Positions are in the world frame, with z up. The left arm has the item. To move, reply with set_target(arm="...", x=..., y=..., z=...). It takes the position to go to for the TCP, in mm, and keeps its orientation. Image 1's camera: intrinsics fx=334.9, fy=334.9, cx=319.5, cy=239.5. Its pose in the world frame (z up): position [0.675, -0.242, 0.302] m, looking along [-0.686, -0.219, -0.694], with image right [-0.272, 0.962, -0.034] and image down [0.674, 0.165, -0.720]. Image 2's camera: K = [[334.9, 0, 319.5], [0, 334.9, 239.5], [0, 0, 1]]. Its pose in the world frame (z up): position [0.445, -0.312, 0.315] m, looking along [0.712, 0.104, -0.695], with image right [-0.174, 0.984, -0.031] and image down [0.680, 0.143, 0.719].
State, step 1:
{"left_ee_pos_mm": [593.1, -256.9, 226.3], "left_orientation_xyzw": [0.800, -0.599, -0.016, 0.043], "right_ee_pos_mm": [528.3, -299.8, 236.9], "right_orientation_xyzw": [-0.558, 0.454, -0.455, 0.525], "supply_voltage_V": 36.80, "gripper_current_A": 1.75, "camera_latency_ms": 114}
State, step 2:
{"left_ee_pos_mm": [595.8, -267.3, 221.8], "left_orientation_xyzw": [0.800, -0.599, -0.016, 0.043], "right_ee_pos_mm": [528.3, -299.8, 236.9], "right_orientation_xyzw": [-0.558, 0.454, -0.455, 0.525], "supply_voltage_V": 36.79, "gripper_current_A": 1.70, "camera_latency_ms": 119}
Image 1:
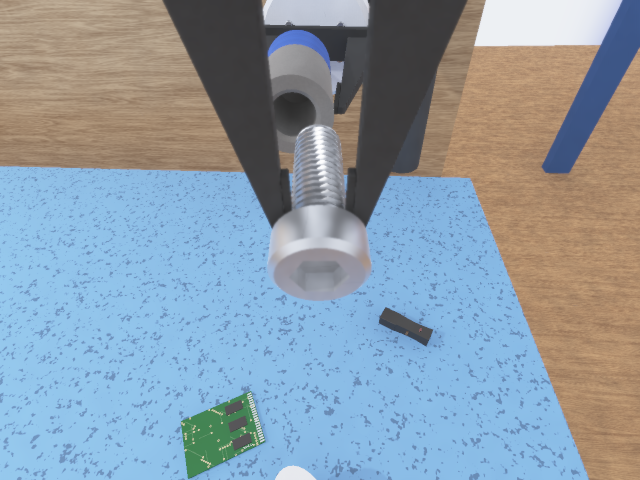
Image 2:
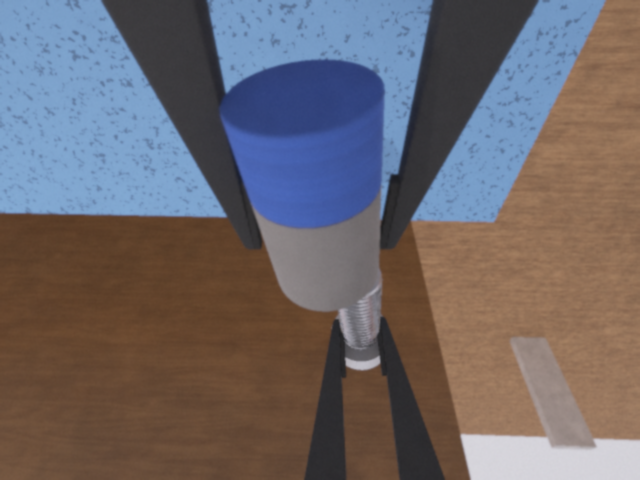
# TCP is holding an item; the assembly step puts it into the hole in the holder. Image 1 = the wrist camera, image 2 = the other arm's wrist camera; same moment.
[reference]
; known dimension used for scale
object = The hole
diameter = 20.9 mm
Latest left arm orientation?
[0.800, -0.599, -0.016, 0.043]
